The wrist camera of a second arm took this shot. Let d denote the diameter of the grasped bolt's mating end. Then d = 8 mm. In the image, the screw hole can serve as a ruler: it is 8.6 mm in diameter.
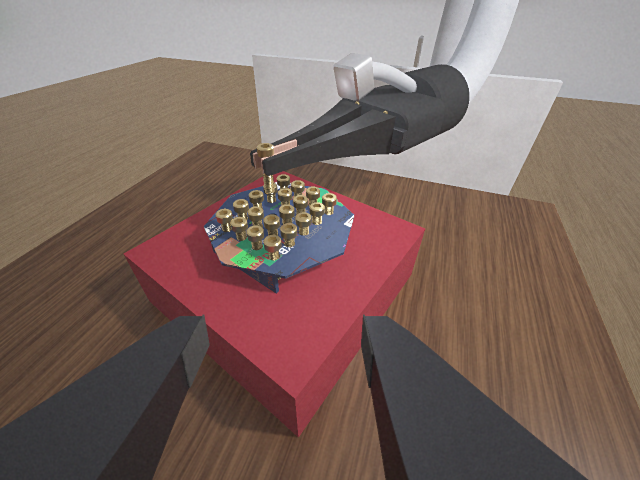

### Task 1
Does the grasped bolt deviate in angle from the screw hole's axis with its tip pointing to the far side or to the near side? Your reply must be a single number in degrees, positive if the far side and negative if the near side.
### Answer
0

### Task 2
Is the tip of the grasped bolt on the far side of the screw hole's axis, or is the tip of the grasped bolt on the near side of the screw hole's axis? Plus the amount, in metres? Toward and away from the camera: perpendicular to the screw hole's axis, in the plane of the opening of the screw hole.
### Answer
near side, 0.0001 m

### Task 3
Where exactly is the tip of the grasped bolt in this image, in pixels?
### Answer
[269, 191]

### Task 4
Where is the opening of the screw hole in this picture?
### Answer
[272, 216]

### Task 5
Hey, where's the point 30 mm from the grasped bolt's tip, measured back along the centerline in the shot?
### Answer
[266, 157]

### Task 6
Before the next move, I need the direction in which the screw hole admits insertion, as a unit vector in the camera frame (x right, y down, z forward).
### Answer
[-0.01, 0.77, 0.64]

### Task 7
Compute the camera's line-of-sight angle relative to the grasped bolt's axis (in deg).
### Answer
58 degrees

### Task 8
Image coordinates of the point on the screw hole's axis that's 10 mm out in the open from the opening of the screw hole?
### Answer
[271, 206]

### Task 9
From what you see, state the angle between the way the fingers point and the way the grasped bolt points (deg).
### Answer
90 degrees

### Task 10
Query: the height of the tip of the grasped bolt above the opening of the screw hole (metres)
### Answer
0.0250 m

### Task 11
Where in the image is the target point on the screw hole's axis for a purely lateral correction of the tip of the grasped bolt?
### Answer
[269, 191]

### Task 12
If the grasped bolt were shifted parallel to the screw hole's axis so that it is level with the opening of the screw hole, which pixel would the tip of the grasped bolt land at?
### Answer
[272, 216]
